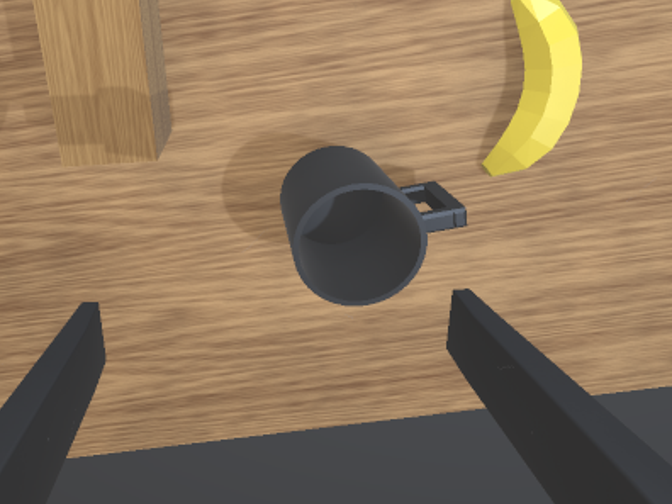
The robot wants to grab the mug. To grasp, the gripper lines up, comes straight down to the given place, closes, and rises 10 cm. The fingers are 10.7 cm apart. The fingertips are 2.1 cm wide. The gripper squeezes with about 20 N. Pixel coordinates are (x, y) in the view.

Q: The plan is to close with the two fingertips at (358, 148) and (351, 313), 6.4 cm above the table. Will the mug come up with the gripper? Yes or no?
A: Yes
